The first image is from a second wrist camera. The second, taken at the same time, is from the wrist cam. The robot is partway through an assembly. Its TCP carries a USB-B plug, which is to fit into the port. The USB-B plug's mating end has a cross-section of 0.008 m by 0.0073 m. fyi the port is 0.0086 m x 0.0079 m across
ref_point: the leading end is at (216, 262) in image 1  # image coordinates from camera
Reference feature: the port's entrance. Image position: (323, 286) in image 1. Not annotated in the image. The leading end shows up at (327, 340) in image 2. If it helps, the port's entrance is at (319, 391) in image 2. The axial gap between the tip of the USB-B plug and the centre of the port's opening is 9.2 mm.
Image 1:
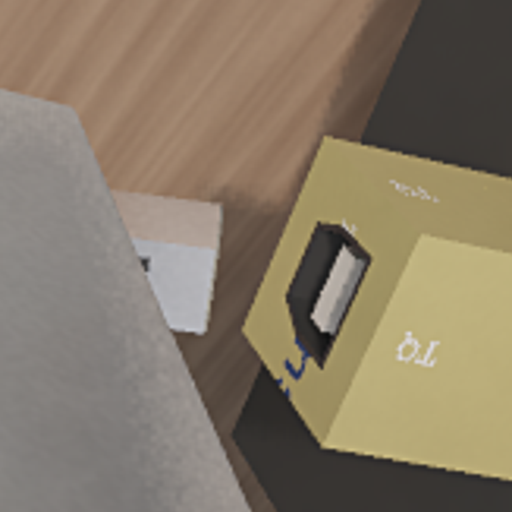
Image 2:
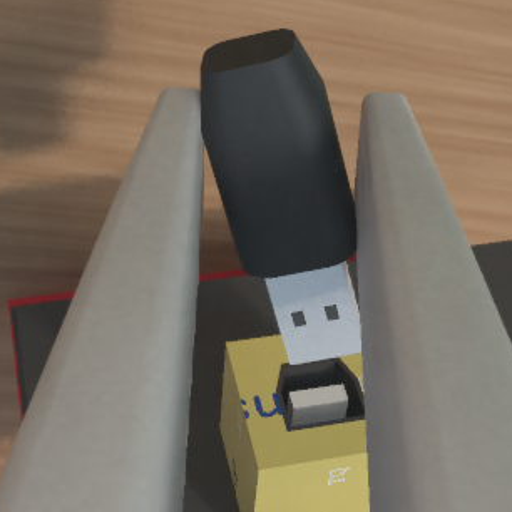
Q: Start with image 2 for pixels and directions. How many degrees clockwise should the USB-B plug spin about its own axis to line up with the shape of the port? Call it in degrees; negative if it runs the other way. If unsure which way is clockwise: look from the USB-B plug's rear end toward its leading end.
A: -14
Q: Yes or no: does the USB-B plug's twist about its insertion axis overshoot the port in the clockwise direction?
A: Yes
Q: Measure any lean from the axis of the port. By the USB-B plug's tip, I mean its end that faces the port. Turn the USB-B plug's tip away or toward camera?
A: away
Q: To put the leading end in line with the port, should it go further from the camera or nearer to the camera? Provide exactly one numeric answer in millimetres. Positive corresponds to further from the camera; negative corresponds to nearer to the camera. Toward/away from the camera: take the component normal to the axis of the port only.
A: -0.2
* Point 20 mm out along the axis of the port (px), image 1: (85, 238)
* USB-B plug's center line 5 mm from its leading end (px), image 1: (149, 253)
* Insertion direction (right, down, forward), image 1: [0.95, 0.19, 0.25]
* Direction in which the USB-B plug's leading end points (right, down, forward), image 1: [0.97, 0.14, -0.19]
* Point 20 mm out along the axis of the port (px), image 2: (337, 277)
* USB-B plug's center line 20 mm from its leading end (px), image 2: (283, 179)
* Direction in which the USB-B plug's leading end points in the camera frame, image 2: [0.25, 0.87, 0.42]
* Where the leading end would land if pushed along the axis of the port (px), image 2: (319, 390)
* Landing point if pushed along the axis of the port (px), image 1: (323, 284)
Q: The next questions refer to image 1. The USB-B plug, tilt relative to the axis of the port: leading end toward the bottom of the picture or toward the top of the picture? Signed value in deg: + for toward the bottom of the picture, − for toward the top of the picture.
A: -4
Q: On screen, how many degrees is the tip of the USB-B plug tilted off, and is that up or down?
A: 4°, up
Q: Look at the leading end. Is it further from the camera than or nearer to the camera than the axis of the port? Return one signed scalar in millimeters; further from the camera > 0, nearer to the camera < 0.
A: +0.1
